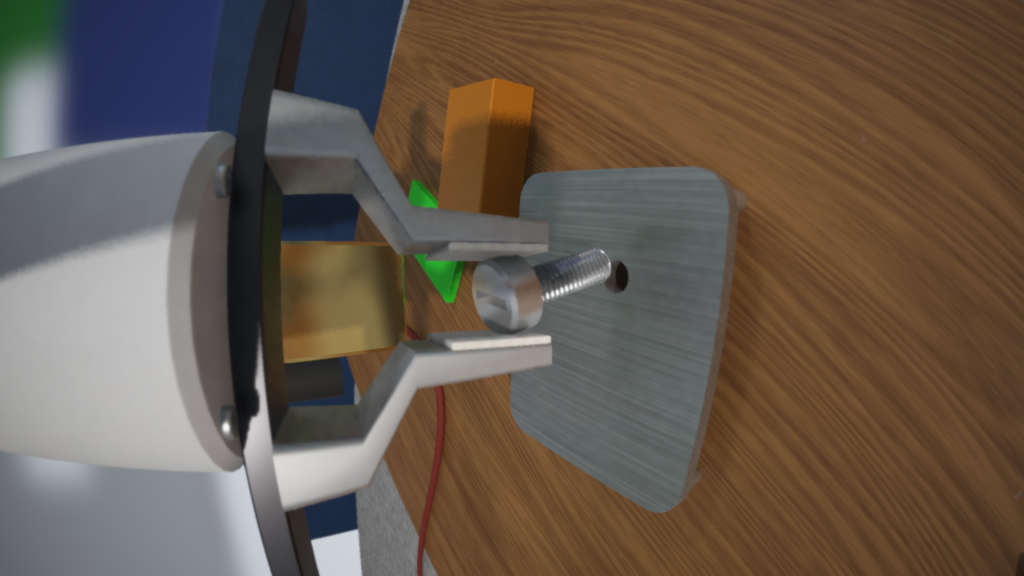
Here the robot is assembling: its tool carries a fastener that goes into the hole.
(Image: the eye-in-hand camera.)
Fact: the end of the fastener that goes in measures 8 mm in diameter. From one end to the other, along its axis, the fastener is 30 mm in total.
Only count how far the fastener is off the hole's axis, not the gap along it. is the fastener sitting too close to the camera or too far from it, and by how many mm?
too close to the camera, 2.3 mm
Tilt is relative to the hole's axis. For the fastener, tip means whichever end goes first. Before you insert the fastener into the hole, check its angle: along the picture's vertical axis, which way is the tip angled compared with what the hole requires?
Up
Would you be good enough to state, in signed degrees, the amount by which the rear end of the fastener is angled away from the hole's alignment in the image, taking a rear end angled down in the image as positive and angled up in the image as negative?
+11°
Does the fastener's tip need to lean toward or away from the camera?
It needs to lean away from the camera.
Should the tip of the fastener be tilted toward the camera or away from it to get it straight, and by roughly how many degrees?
Away from the camera, 2°
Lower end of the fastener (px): (599, 264)
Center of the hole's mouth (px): (615, 276)
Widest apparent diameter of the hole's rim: 34 px
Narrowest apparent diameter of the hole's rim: 25 px
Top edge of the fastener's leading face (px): (596, 248)
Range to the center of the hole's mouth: 10.6 cm
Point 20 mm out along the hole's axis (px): (555, 280)
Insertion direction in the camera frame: [0.81, -0.06, 0.58]
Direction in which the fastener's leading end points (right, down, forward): [0.81, -0.25, 0.54]
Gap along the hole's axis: 0.0083 m
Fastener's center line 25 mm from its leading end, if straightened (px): (510, 268)
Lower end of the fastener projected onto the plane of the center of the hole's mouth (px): (621, 264)
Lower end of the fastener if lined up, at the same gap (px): (592, 278)
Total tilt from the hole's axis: 11°
